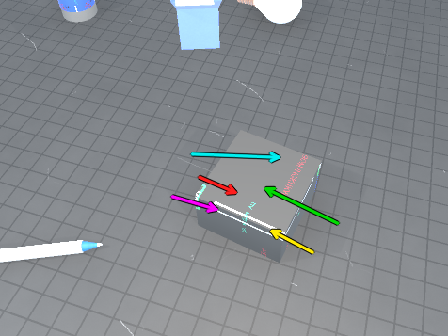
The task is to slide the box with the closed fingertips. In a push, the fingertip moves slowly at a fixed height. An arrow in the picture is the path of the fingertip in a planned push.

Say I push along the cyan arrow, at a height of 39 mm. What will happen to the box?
It slides, and turns clockwise by about 45° (seen from above).
